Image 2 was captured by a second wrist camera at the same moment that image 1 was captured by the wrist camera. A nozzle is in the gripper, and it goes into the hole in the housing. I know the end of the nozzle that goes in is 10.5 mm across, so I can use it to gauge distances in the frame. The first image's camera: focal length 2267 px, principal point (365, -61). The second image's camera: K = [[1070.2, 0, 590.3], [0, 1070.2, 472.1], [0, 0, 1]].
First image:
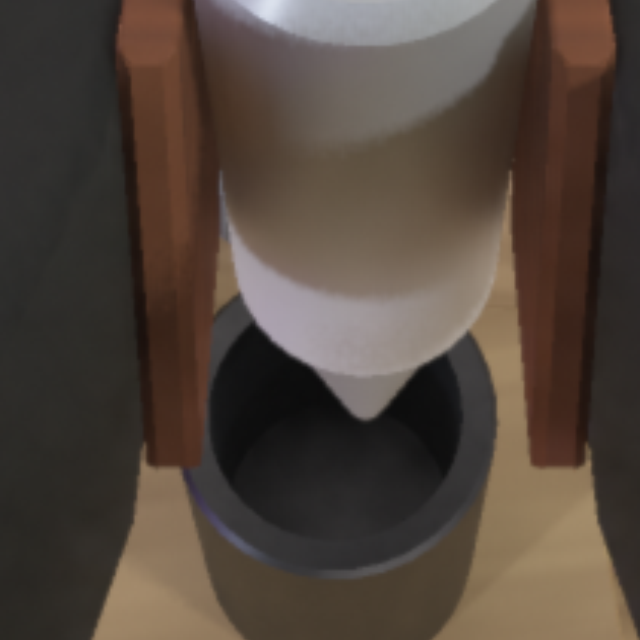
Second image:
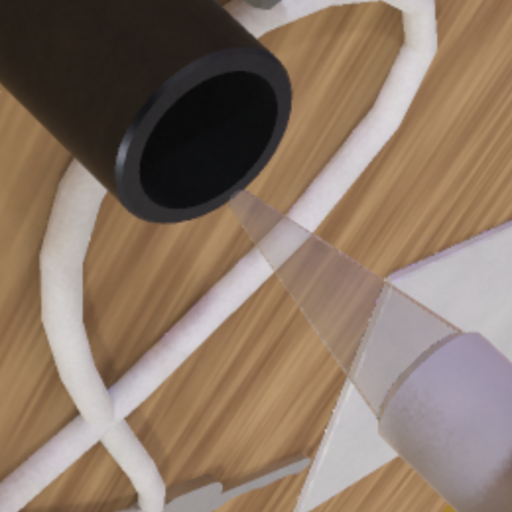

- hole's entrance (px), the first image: (335, 412)
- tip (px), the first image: (365, 400)
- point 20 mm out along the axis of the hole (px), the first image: (332, 299)
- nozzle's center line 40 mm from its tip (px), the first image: (365, 112)
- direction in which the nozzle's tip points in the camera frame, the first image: [0.00, 0.47, 0.88]
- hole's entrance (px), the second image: (211, 142)
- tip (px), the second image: (237, 199)
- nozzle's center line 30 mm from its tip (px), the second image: (478, 430)
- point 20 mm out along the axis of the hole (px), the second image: (366, 292)
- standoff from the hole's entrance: 5.5 mm
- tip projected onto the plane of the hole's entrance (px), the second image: (196, 158)
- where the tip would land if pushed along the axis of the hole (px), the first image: (365, 427)
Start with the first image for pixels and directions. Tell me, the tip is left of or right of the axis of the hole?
right
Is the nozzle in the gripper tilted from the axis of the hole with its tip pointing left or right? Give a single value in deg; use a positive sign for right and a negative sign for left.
0
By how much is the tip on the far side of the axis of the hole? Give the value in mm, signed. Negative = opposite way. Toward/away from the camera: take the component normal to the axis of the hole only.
-0.9
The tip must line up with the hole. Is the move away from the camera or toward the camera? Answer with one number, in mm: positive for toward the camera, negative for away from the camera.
-0.9
